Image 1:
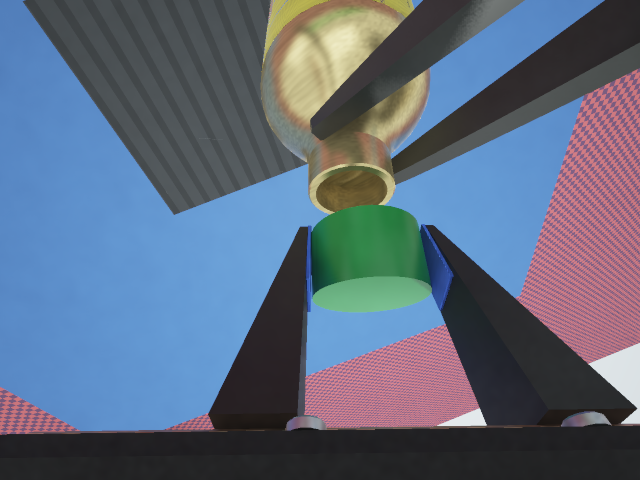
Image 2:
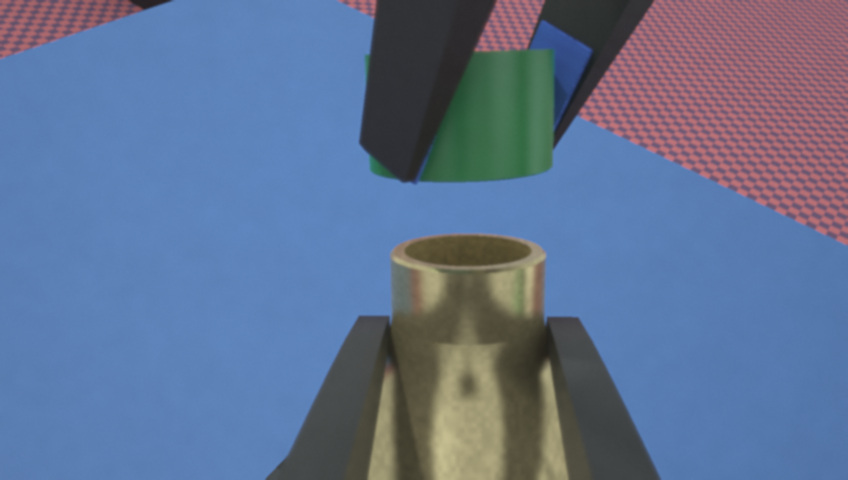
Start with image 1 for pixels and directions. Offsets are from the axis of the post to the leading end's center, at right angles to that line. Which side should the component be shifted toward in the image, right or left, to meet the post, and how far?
Left, 3.1 mm

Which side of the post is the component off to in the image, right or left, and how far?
Right, 3.1 mm

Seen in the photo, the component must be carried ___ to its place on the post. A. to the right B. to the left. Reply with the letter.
B
